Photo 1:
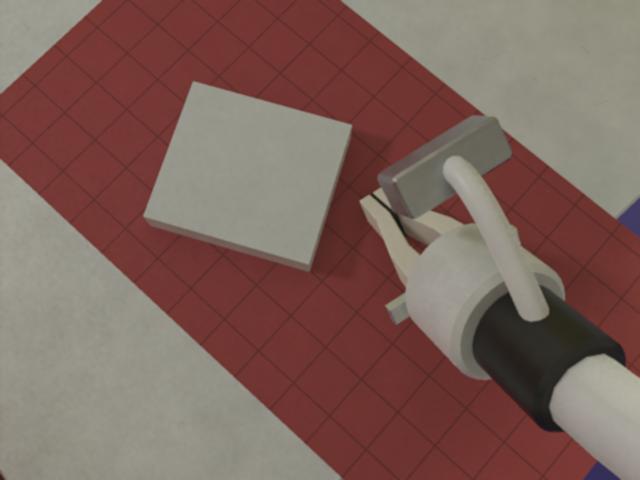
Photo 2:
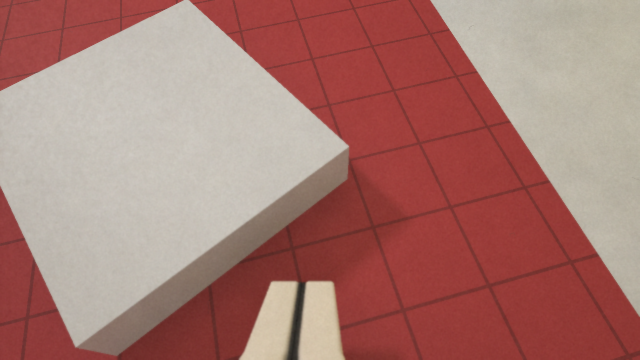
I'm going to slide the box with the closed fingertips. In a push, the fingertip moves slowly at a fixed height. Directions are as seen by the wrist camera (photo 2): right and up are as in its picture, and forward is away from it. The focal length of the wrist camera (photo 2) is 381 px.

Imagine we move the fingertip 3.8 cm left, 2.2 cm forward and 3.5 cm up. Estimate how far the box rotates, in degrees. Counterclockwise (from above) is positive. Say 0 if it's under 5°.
0
